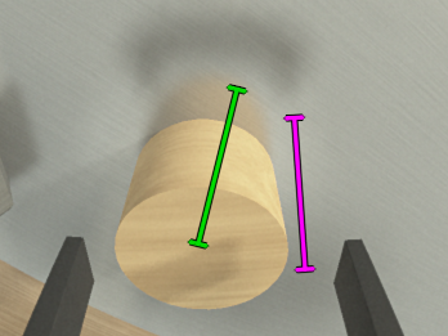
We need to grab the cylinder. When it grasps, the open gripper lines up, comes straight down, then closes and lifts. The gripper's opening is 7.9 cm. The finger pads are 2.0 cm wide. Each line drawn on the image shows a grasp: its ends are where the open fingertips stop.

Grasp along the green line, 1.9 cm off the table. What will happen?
A finger hits the cylinder on the way in.
